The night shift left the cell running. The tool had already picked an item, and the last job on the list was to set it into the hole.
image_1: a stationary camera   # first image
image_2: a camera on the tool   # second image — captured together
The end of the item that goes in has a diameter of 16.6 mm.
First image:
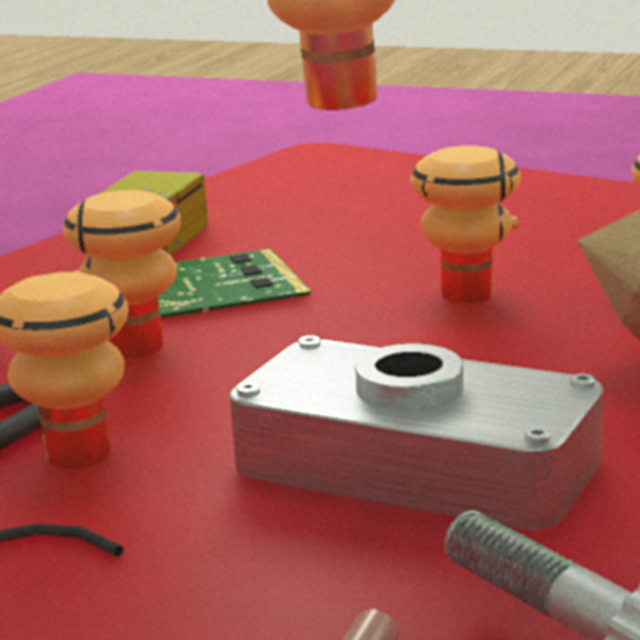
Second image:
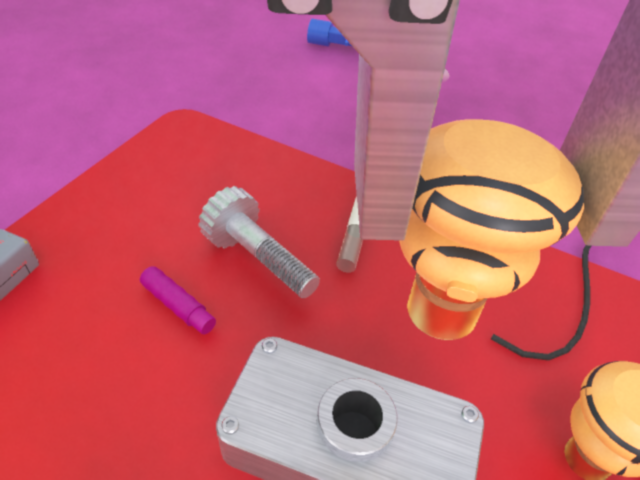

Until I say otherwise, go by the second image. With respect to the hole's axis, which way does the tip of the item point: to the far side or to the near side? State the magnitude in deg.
near side, 4 degrees
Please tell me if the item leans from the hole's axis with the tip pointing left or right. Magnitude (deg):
left, 1 degree
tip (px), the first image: [342, 100]
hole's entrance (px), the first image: [408, 364]
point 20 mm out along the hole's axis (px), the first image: [406, 286]
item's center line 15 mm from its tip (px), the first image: [336, 33]
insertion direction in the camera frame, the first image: [0.05, 0.90, 0.44]
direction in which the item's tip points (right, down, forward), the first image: [0.09, 0.86, 0.49]
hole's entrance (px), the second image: [357, 413]
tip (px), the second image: [441, 313]
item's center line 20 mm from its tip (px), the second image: [462, 253]
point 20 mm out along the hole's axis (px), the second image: [364, 384]
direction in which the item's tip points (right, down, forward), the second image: [-0.08, 0.73, 0.68]
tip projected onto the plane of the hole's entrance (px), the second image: [400, 427]
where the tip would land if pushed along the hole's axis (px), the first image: [354, 357]
